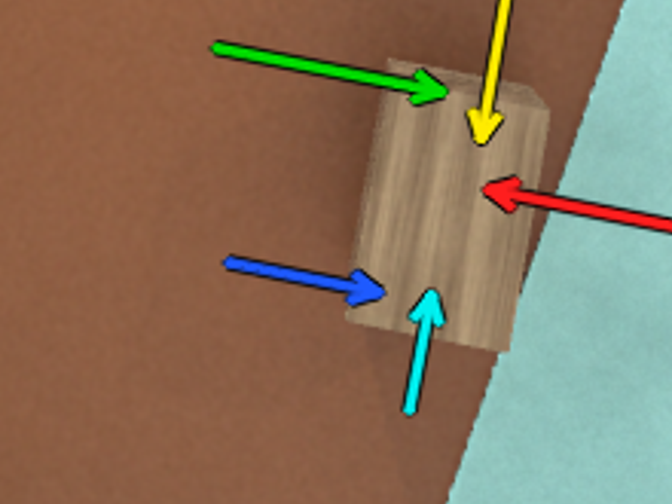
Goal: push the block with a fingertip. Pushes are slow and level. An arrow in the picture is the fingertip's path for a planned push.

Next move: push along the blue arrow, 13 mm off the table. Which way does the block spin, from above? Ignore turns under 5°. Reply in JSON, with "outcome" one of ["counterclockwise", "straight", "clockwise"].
{"outcome": "counterclockwise"}
